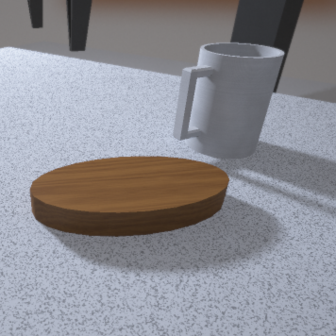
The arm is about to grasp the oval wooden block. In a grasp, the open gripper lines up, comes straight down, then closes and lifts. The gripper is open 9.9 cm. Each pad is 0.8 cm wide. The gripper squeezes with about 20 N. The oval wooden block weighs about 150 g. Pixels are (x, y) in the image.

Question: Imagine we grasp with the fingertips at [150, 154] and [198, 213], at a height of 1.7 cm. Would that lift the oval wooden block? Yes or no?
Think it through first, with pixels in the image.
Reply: Way in: clear.
The fingers overlap it by 0.6 cm from their tips.
Width at the pads: 7.7 cm
Once gripped, the pads press on it about 10° from head-on.
Weight: about 150 g
Center of mass: [130, 191], 3.7 cm horizontally from the middle of where it's gripped
The pads can hold that.
Answer: Yes
